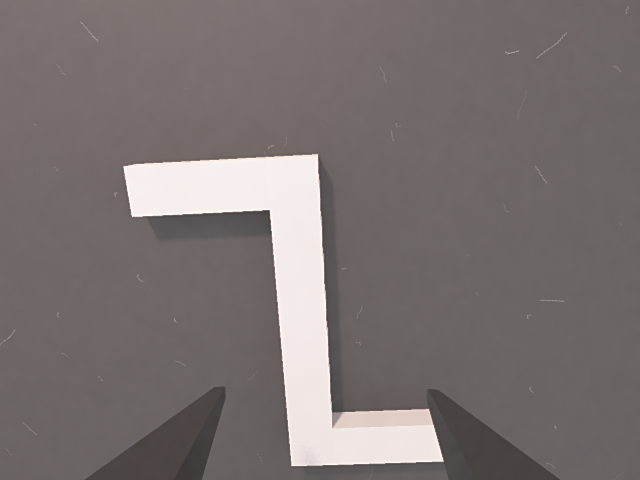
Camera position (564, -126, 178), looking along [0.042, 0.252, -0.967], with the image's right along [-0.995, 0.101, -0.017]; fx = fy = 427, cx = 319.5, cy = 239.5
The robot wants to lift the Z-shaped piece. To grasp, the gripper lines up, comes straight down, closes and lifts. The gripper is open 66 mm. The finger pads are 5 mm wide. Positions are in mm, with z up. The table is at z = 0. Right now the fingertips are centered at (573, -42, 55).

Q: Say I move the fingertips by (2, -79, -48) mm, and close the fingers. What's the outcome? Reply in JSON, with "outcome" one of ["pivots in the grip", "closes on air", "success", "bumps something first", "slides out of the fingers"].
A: {"outcome": "closes on air"}

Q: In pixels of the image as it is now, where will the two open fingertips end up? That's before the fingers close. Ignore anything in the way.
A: (217, 143) and (386, 144)

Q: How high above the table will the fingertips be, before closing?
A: 7 mm
